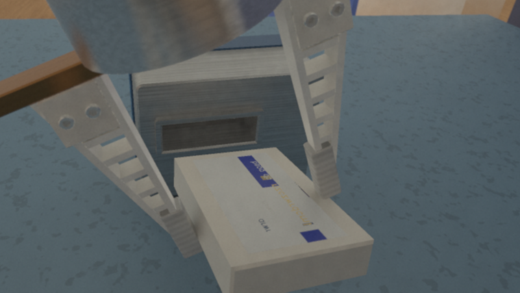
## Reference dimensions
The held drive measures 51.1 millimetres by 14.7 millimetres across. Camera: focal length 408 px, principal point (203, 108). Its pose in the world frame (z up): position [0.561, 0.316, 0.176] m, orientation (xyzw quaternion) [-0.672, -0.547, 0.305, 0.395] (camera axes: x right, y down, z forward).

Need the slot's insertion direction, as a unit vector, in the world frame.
[-1.00, 0.00, 0.00]
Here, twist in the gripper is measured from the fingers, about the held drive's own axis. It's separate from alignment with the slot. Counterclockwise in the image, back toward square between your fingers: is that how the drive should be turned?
Yes
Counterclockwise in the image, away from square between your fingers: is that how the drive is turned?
No
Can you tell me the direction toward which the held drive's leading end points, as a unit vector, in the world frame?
[-0.98, -0.08, -0.16]
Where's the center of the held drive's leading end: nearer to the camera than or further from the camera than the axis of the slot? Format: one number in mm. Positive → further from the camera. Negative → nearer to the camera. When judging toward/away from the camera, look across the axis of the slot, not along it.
-3
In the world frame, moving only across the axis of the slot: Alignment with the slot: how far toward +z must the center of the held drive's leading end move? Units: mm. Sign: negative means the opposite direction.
-3
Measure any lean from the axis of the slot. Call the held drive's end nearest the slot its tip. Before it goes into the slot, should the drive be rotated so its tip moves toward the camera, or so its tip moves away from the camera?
It should be rotated so its tip moves toward the camera.
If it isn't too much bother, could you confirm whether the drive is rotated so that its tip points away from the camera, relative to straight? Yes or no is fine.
Yes
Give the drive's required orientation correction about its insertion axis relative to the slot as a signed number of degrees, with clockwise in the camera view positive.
-4°
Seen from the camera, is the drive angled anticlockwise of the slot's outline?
No
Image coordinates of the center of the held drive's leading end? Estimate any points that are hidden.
(225, 165)
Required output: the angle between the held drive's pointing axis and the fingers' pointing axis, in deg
83 degrees
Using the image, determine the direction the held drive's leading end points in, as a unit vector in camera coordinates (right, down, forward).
[-0.30, -0.34, 0.89]
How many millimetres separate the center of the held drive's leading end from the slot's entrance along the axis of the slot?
31 mm
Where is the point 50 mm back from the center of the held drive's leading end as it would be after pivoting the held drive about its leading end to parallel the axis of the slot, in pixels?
(260, 246)
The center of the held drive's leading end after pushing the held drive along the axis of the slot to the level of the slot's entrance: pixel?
(210, 130)
